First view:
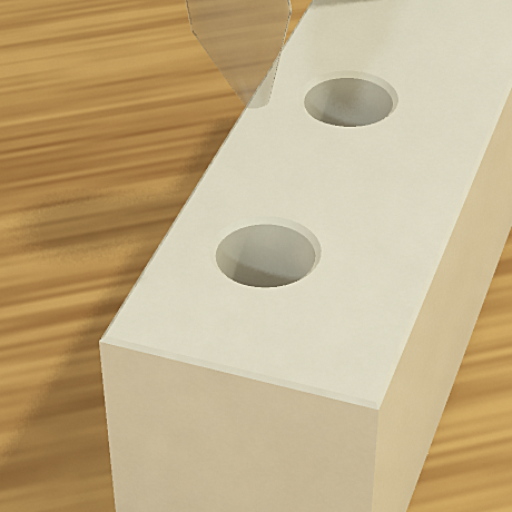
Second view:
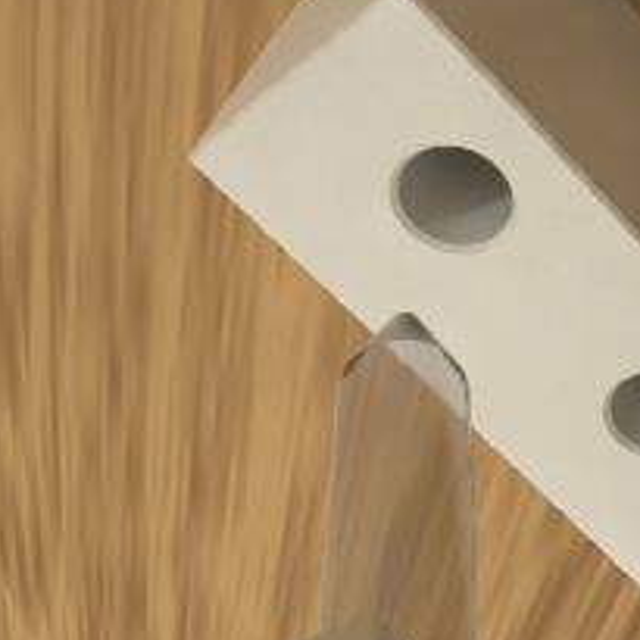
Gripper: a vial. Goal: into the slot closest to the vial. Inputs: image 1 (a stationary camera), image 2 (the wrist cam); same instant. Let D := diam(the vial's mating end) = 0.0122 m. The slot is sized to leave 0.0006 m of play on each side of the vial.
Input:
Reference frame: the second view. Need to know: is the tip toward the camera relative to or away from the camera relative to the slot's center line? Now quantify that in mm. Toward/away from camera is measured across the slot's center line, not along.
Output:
1.1 mm toward
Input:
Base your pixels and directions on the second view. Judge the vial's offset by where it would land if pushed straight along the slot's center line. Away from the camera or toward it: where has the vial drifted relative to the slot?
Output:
Toward it
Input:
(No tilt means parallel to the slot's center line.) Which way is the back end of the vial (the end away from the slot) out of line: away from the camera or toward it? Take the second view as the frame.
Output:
Toward it
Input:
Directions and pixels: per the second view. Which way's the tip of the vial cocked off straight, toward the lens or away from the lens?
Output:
Away
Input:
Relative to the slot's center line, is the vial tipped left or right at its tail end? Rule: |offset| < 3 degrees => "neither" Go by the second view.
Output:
Right
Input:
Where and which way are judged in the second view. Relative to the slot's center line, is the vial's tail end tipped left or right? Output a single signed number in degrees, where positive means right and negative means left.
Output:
12
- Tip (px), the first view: (256, 103)
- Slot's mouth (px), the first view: (265, 250)
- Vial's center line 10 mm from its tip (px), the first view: (242, 26)
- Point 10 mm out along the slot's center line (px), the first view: (265, 190)
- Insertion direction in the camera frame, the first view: [0.01, 0.73, 0.68]
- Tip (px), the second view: (404, 324)
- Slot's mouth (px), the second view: (453, 200)
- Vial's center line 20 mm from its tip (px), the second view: (402, 459)
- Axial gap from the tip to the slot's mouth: 23.4 mm
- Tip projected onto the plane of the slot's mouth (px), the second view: (457, 193)
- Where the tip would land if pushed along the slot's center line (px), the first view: (257, 251)
